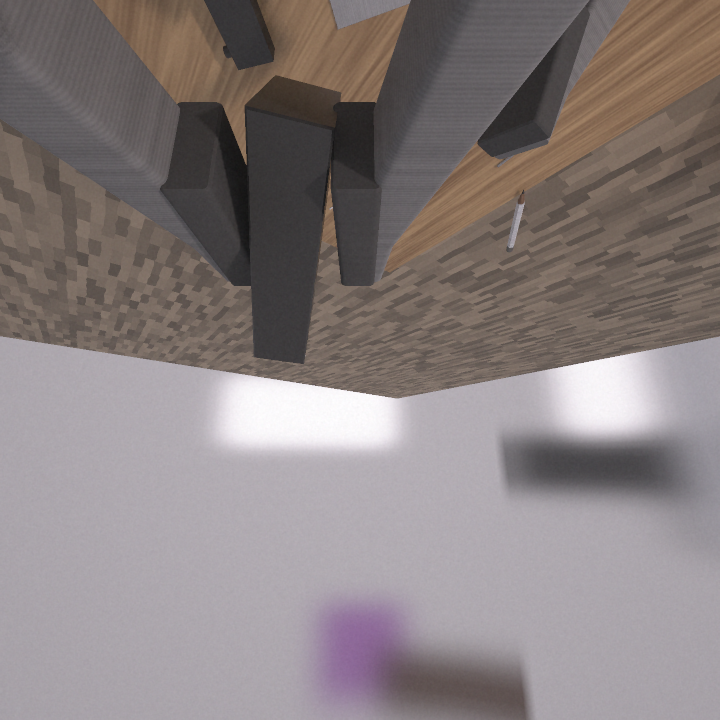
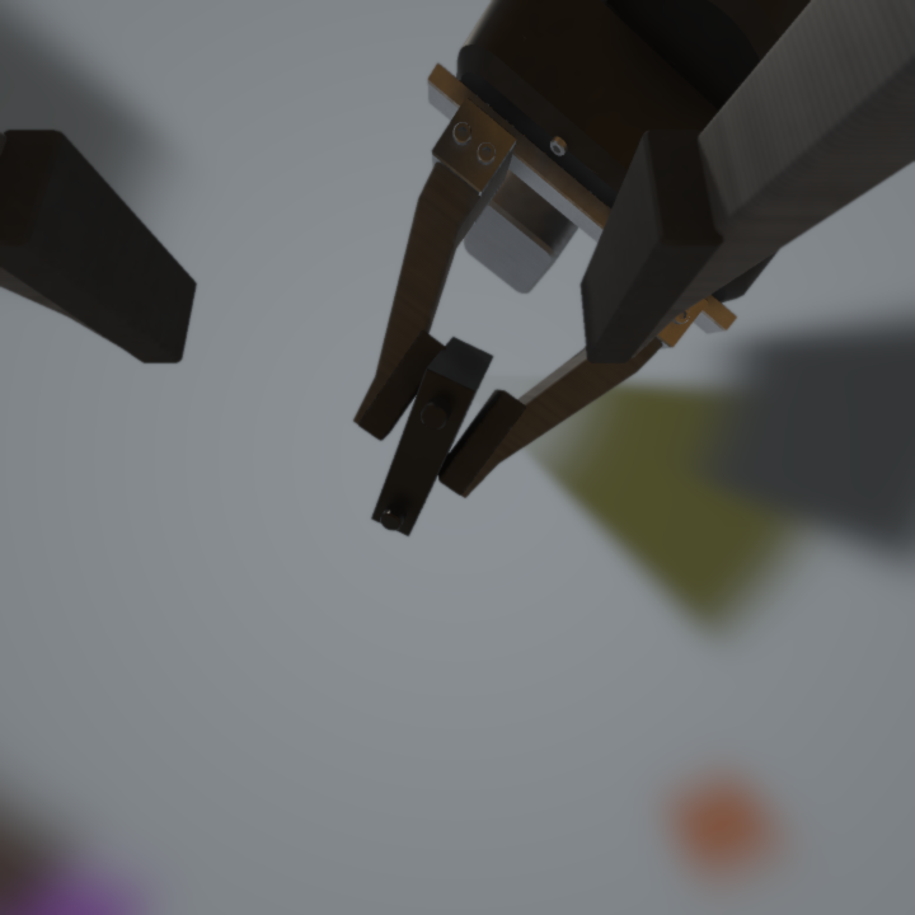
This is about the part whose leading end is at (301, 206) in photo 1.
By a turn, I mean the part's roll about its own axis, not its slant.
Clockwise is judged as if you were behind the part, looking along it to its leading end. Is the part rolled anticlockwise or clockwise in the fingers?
Clockwise
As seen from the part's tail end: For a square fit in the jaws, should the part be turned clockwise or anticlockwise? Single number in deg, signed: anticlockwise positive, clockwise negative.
+12
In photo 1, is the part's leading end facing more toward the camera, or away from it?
Away
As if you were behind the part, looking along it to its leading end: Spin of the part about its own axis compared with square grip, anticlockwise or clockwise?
Clockwise
